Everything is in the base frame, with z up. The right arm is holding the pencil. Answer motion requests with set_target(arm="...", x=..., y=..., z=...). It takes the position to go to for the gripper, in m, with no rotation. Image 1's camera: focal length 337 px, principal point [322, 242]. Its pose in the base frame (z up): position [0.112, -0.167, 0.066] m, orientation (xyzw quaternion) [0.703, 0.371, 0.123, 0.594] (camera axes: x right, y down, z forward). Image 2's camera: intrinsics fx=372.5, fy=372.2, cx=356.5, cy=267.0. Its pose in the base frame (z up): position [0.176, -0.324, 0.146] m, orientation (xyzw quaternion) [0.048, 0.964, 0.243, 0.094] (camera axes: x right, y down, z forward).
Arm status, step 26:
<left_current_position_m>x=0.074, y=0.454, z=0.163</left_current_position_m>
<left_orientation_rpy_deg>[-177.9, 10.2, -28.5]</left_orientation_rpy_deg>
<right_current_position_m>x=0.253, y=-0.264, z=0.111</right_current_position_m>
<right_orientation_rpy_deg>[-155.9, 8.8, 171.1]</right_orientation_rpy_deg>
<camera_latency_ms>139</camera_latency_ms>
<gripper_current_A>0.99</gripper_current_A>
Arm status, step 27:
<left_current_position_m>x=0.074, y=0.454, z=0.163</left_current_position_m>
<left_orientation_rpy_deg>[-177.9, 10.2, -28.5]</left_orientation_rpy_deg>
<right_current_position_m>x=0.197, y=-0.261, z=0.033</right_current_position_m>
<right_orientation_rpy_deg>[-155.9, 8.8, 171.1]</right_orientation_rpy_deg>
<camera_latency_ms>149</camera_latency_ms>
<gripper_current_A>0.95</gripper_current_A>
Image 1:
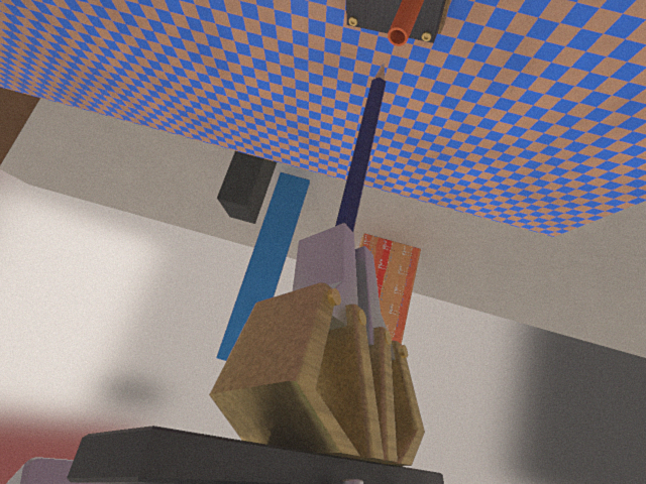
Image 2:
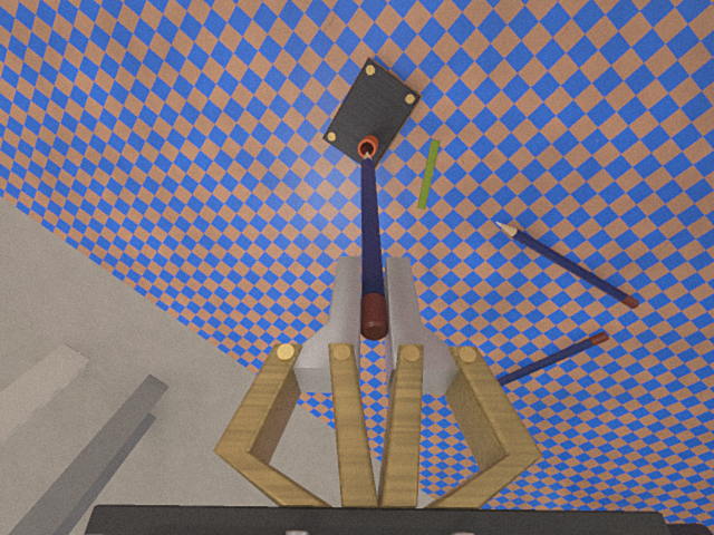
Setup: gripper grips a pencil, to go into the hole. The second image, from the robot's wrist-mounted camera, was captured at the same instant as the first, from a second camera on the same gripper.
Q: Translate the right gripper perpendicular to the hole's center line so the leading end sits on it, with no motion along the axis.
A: set_target(arm="right", x=0.199, y=-0.261, z=0.033)
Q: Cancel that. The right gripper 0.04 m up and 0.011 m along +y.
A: set_target(arm="right", x=0.197, y=-0.250, z=0.073)
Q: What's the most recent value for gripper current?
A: 0.95 A
